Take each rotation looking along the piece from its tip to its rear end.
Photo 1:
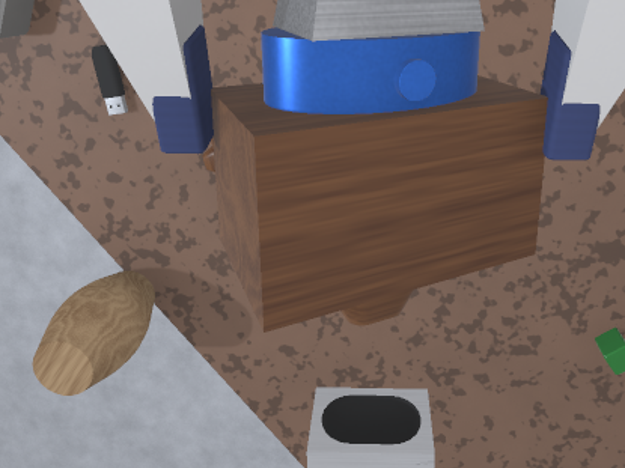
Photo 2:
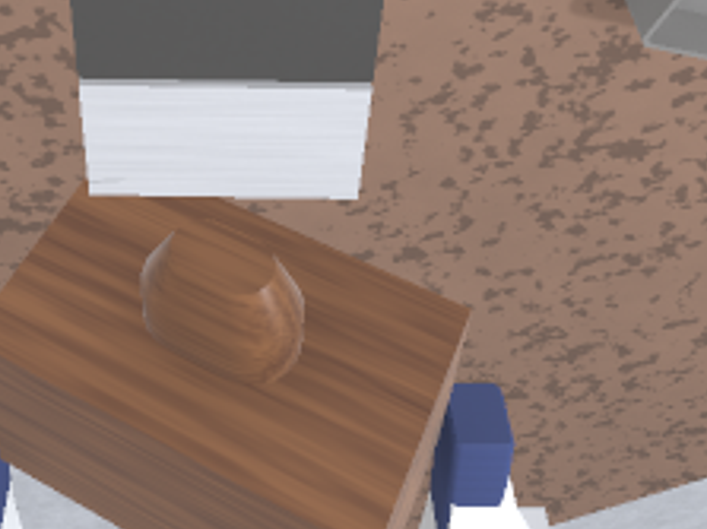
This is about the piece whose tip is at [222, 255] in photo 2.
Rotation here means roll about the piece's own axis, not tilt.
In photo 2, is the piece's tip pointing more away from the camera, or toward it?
Toward

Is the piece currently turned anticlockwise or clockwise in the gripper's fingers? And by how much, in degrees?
27° clockwise

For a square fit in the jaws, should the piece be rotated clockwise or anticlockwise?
Anticlockwise
